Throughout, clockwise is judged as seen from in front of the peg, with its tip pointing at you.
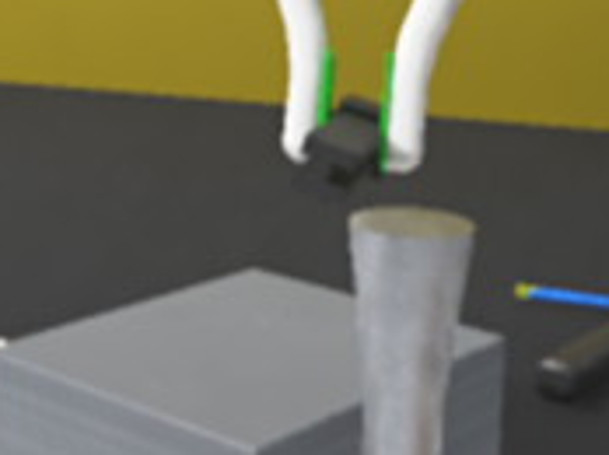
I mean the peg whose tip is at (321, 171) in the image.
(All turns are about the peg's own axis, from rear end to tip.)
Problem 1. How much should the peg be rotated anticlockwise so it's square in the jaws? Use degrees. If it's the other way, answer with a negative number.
16

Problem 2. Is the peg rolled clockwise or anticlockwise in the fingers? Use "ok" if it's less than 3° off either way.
Clockwise
